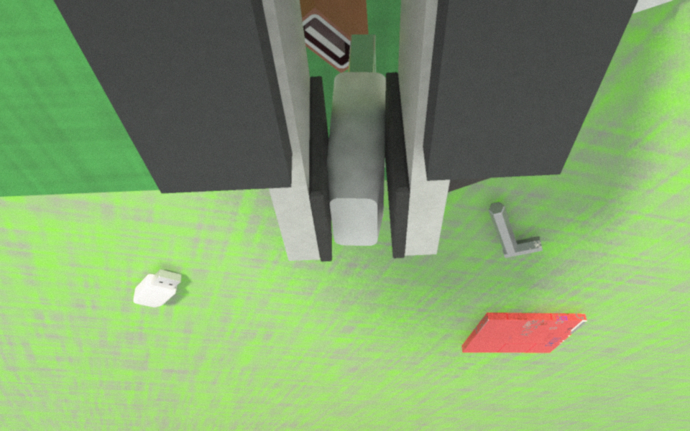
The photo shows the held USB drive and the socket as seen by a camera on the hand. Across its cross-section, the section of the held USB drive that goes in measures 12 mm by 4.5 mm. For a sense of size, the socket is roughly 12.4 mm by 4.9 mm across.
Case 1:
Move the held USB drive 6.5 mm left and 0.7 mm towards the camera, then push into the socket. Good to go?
Not yet. Tilt the held USB drive's rear end 5° right, pivoting on its tip. Turn it 40° counterclockwise, as seen from its rear end. Then make that move, and slide it straight in.
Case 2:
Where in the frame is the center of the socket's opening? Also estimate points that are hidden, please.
[328, 42]
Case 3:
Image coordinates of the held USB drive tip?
[363, 59]
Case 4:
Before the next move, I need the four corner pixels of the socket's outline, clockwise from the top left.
[296, 31], [314, 16], [360, 53], [341, 66]
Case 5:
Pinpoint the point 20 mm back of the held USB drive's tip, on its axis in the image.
[359, 140]
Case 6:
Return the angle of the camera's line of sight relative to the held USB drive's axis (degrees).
42
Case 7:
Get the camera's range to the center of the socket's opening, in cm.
11.8 cm
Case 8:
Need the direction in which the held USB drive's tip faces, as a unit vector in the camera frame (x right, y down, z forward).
[0.06, -0.83, 0.55]
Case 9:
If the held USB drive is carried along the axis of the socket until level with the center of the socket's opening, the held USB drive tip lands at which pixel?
[363, 44]
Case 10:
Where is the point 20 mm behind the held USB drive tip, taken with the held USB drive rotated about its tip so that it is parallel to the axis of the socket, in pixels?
[369, 142]
